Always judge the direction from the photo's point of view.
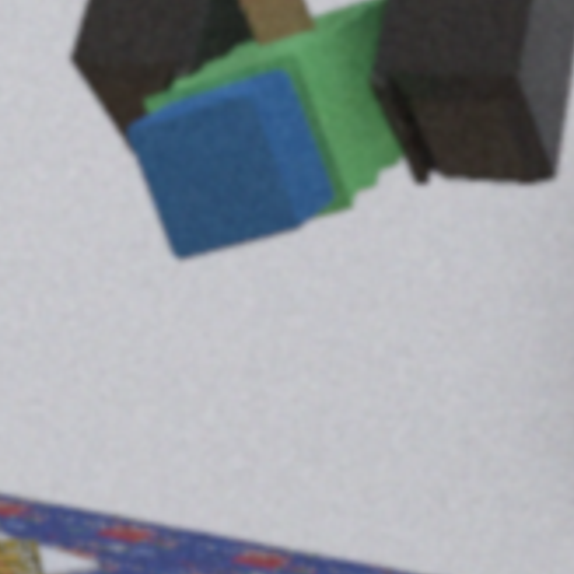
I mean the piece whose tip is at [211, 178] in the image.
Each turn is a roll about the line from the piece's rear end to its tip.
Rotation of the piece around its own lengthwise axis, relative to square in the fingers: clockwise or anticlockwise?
anticlockwise
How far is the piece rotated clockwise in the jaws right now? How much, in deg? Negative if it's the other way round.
-19
